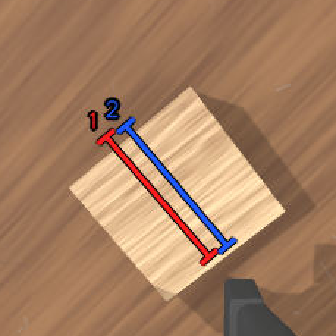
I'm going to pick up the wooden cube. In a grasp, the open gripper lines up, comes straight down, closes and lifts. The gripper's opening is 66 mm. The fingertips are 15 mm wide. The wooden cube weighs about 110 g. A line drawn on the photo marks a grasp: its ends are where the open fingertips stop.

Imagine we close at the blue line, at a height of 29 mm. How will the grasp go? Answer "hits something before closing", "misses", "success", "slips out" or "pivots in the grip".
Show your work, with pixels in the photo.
Open fingertips: (125, 125) and (227, 245)
Way in: clear.
The fingers overlap it by 28 mm from their tips.
Width at the pads: 57 mm
Once gripped, the pads press on it head-on.
Weight: about 110 g
Center of mass: (177, 187), 1 mm horizontally from the middle of where it's gripped
The pads can hold that.
Answer: success
